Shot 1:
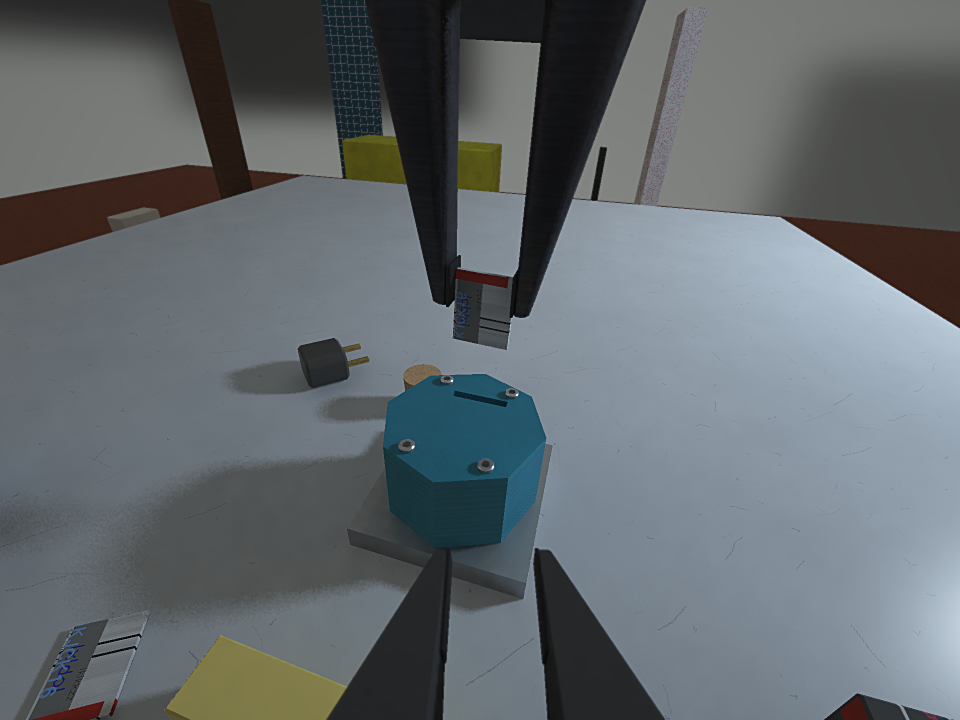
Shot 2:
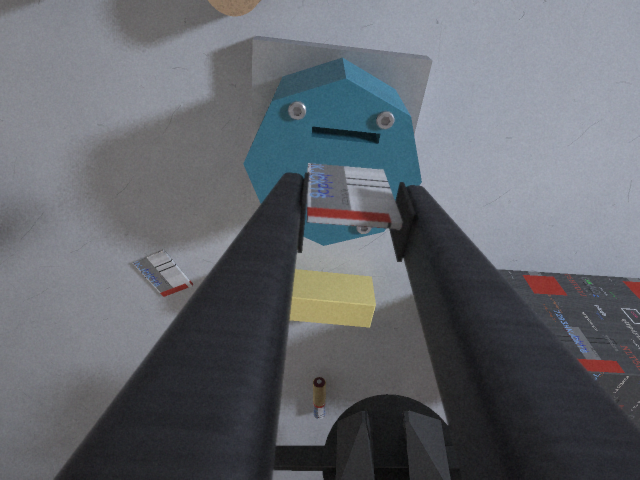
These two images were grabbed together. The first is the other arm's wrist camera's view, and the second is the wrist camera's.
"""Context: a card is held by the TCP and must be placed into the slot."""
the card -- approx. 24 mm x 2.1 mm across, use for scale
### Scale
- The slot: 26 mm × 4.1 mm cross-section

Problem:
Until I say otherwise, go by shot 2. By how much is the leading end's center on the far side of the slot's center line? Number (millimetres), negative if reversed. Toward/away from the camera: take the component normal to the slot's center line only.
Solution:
+0.2

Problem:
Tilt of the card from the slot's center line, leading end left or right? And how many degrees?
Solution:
2° left
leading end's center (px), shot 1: (479, 343)
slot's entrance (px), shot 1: (479, 398)
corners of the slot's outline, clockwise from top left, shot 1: (454, 390), (507, 401), (505, 407), (451, 395)
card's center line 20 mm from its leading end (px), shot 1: (483, 301)
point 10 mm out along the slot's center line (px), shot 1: (480, 381)
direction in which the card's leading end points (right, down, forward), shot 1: [-0.08, 0.84, 0.53]
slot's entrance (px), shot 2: (345, 135)
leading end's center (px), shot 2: (345, 169)
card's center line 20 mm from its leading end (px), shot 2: (350, 199)
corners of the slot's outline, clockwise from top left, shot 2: (312, 126), (380, 133), (378, 144), (311, 136)
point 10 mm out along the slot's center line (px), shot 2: (346, 144)
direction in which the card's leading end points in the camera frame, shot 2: [-0.02, -0.57, 0.82]
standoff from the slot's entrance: 30.2 mm
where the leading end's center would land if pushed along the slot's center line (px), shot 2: (342, 136)
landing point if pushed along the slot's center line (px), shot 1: (477, 398)
